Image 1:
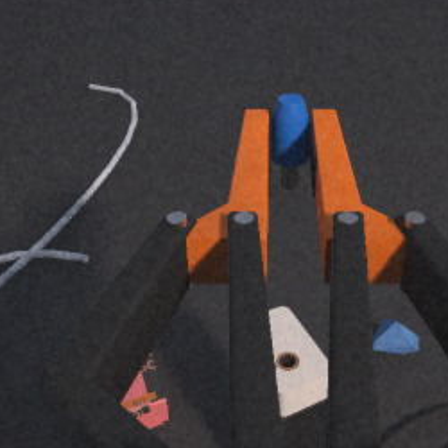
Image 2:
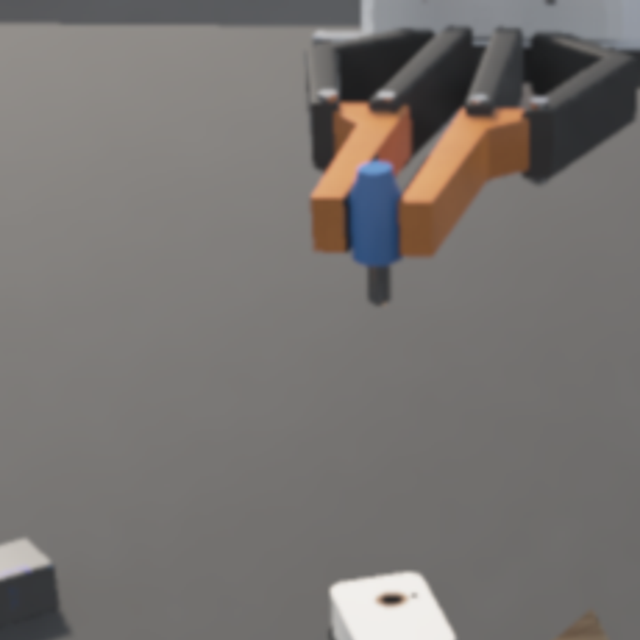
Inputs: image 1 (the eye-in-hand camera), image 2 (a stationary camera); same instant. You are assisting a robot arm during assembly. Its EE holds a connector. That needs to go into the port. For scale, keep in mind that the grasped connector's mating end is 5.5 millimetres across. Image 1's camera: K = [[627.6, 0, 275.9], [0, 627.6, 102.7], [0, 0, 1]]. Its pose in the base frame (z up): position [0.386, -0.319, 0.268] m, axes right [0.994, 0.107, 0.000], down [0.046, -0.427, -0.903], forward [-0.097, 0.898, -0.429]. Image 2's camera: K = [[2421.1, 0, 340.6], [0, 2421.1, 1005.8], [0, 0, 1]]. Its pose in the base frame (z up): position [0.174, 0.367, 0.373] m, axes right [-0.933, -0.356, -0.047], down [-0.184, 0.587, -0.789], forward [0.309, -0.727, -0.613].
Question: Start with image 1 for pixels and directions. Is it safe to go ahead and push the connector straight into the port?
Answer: Yes. It's lined up and straight, so guide it straight in.
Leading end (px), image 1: [289, 186]
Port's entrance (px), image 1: [287, 361]
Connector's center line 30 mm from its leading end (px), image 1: [290, 103]
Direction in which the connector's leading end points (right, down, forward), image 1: [0.00, 0.90, 0.43]
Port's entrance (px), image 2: [391, 599]
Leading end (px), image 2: [379, 302]
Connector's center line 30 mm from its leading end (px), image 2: [374, 174]
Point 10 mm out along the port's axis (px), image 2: [390, 564]
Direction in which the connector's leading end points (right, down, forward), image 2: [0.05, 0.79, 0.61]
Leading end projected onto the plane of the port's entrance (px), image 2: [391, 599]
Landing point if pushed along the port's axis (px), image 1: [287, 360]
